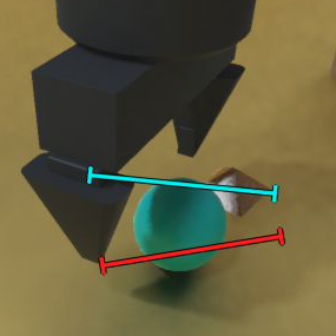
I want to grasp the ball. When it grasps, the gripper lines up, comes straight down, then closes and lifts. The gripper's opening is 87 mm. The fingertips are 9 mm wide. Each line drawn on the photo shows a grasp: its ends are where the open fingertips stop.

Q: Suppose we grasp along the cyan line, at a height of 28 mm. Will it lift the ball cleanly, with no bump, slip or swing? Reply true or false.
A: false
